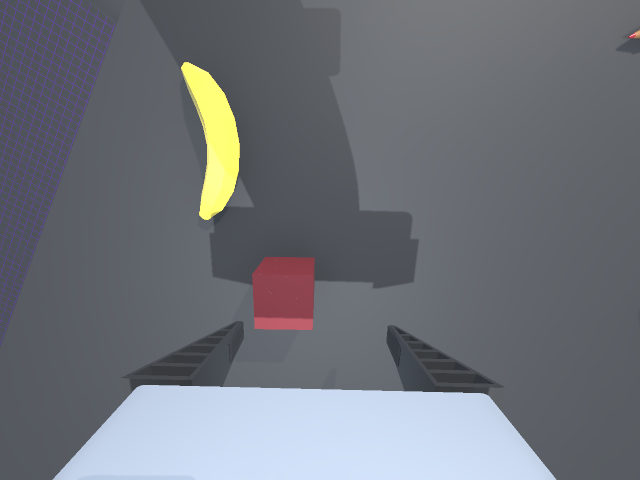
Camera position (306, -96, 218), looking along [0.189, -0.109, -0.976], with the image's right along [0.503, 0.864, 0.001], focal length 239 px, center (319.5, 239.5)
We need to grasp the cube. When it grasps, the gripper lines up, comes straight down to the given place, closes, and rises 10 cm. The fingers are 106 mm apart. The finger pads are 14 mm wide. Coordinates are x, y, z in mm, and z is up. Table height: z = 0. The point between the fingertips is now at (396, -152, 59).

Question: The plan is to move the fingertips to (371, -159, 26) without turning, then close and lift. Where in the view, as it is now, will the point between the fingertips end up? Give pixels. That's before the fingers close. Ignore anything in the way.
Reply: (294, 290)

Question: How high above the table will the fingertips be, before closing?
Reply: 26 mm

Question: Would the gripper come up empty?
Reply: No.

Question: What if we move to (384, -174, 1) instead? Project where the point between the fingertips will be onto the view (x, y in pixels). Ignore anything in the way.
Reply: (290, 297)

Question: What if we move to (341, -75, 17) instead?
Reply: (362, 210)

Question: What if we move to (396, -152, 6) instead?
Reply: (316, 298)

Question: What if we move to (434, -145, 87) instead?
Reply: (353, 397)

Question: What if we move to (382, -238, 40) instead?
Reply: (220, 351)

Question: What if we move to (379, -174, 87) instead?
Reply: (270, 354)
